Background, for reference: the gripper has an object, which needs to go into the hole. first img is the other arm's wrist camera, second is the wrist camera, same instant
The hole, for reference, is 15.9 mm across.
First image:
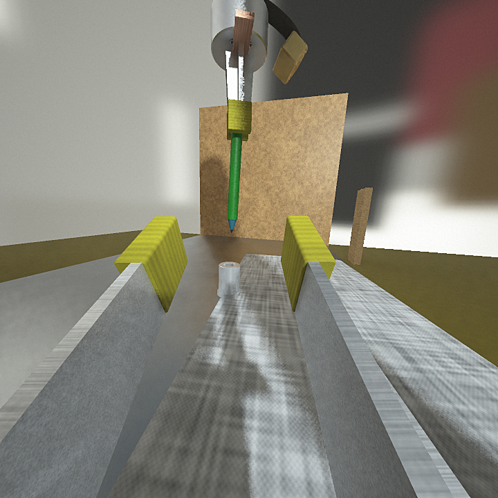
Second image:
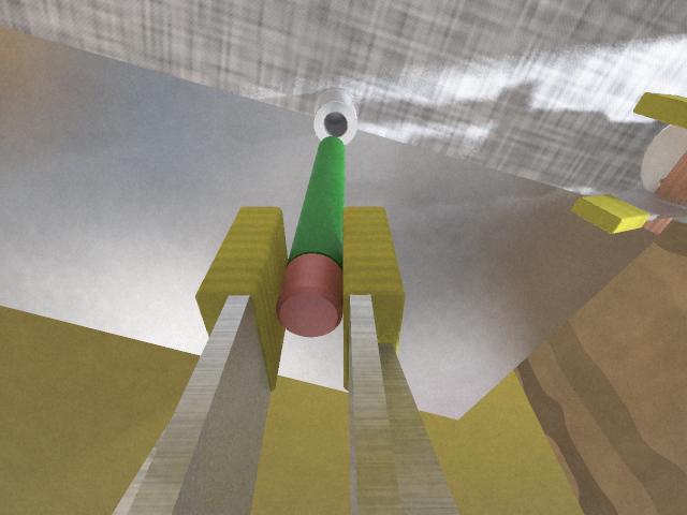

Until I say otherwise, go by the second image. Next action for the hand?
Shift the object 1.9 mm toward the bottom of the picture. Then slide it straight in.
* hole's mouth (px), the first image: (229, 264)
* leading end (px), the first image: (231, 232)
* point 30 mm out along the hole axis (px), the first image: (230, 243)
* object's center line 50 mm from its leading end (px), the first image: (233, 194)
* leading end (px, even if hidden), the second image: (332, 141)
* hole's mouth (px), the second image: (335, 125)
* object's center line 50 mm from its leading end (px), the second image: (328, 171)
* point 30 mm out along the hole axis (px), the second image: (334, 137)
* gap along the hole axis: 44.3 mm
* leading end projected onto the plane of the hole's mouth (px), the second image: (334, 122)
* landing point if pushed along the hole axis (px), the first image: (230, 264)
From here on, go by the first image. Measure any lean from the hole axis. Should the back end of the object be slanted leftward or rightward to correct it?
It should be slanted leftward.
